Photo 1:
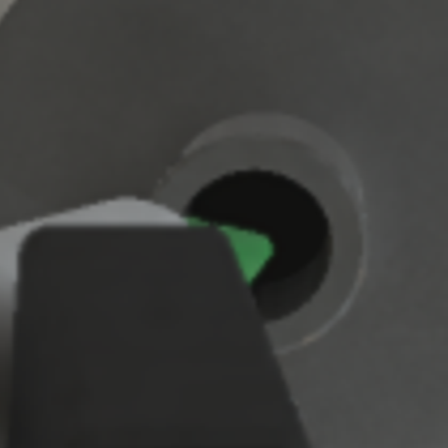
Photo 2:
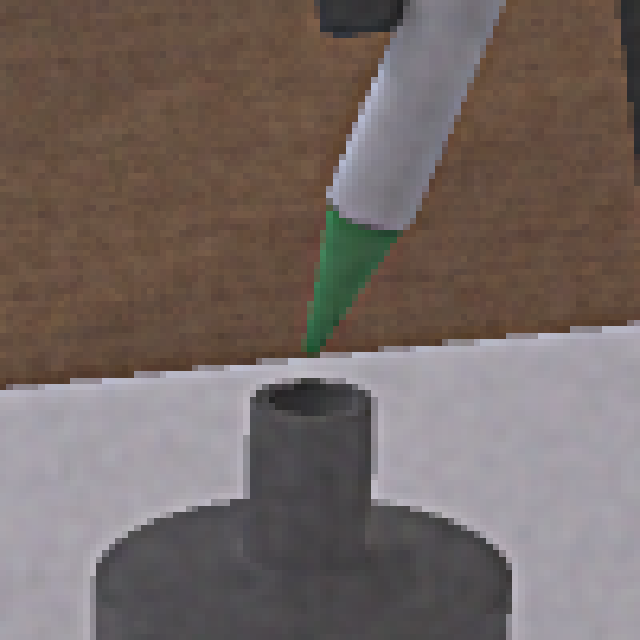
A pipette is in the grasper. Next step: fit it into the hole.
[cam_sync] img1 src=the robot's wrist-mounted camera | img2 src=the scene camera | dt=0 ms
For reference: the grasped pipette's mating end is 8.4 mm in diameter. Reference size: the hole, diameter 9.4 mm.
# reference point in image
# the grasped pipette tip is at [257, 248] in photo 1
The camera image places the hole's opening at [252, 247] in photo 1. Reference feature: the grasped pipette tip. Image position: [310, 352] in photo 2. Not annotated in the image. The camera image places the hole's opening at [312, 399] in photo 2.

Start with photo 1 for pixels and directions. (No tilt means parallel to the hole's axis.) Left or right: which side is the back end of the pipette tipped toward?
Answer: Left
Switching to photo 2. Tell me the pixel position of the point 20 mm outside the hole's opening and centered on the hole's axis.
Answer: [319, 231]
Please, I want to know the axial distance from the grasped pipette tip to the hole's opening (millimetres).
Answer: 5.9 mm
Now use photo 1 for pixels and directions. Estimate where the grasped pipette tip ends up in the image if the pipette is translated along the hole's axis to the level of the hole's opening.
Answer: [260, 235]
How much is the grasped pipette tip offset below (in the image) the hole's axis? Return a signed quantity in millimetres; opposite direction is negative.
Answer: -0.7
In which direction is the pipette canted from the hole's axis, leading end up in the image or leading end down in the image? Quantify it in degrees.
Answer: Up, 0.7°
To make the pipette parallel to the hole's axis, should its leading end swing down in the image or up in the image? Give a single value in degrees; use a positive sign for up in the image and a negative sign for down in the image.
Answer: -0.7
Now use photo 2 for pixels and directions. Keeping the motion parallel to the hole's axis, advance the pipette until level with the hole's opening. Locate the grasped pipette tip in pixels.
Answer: [308, 401]
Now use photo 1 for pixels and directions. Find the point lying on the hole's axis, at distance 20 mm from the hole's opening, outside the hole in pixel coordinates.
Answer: [239, 298]
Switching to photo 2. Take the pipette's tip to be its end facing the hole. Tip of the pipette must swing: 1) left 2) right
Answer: 2
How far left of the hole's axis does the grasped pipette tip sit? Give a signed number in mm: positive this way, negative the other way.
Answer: 0.5
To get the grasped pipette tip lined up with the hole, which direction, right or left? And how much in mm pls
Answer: Right, 0.5 mm
